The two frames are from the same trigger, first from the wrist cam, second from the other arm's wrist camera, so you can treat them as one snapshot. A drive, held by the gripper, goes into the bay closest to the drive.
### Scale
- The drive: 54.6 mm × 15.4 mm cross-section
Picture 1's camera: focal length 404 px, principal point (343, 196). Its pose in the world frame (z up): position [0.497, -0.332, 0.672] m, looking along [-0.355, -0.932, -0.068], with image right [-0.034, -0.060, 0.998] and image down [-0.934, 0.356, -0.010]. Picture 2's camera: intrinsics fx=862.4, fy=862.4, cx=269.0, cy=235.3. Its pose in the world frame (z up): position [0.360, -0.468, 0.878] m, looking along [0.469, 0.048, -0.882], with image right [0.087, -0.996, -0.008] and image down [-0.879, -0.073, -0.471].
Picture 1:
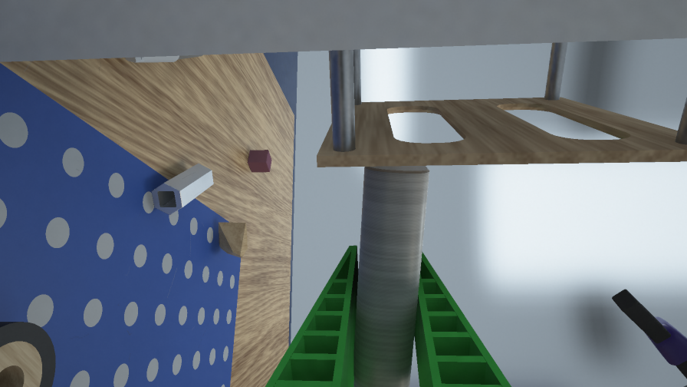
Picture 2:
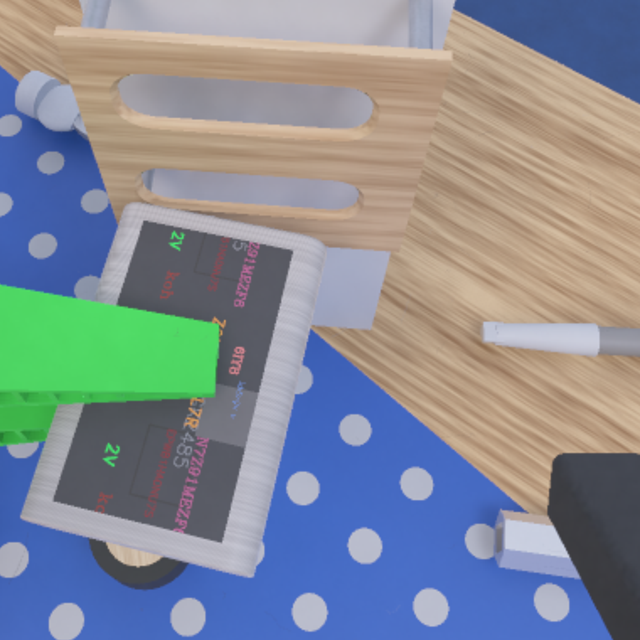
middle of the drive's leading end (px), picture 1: (393, 156)
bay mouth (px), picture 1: (419, 128)
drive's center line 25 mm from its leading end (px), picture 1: (387, 238)
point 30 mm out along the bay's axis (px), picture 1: (416, 222)
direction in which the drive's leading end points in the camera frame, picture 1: [0.05, -0.97, -0.22]
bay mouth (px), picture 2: (248, 195)
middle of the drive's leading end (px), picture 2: (225, 230)
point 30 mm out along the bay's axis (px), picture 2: (236, 301)
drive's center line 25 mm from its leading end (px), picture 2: (200, 318)
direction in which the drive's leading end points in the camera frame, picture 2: [0.23, -0.89, 0.39]
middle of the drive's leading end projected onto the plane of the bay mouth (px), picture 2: (228, 208)
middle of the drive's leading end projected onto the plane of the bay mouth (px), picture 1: (393, 133)

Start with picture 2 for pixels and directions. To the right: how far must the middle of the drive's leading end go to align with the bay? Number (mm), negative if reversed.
5.0

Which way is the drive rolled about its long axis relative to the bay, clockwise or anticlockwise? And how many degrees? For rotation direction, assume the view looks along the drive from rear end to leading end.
1.2° anticlockwise

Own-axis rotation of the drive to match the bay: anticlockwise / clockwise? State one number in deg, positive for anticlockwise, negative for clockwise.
-1.2

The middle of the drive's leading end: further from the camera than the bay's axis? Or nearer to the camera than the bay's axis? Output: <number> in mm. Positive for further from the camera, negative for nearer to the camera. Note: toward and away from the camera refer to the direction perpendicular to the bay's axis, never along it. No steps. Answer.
8.3

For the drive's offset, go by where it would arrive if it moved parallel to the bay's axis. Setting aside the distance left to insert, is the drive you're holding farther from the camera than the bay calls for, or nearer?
Farther

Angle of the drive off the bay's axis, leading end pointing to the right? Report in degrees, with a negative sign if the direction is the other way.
7.9

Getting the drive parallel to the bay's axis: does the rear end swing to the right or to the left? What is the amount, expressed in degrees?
7.9° right

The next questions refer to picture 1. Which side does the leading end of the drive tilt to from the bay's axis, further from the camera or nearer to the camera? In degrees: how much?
8.7° further

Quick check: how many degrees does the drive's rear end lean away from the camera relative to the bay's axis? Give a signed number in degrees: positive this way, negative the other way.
-8.7
